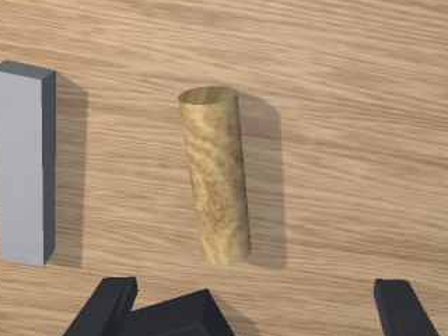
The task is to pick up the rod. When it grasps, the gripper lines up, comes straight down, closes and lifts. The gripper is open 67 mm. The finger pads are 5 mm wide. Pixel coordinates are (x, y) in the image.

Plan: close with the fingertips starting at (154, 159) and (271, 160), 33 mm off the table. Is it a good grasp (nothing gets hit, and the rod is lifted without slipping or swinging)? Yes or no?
No
